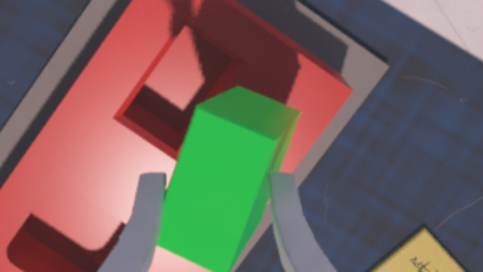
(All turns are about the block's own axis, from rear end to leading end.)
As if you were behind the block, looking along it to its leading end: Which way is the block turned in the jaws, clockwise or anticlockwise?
Clockwise
